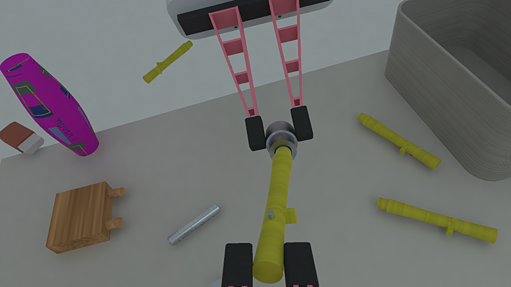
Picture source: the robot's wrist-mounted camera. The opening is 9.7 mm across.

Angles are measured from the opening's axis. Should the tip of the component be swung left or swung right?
It should be swung left.
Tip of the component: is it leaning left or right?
Right.
